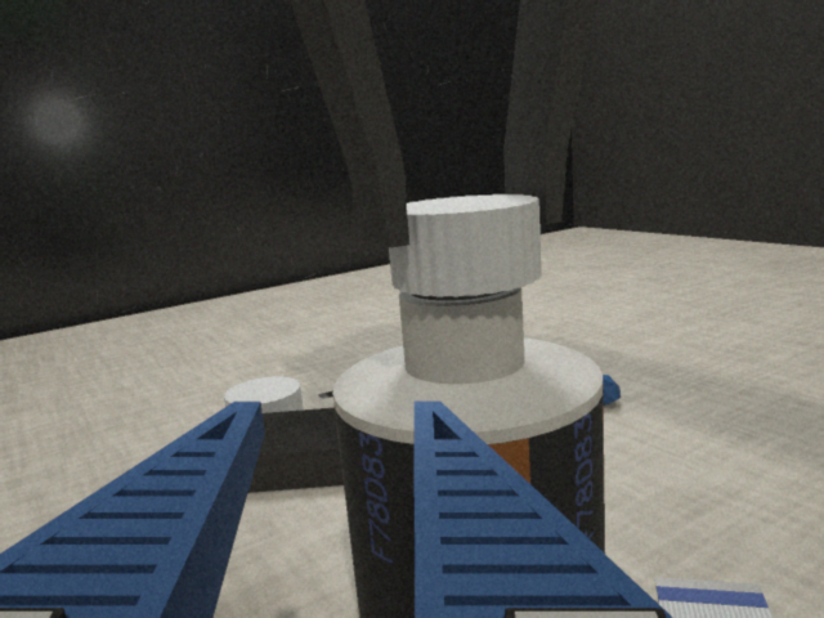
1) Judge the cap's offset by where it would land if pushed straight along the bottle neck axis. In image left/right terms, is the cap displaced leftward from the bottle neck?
No
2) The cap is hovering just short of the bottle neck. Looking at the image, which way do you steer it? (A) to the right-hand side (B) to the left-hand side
B
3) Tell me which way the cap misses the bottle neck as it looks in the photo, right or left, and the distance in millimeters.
Right, 1.8 millimeters
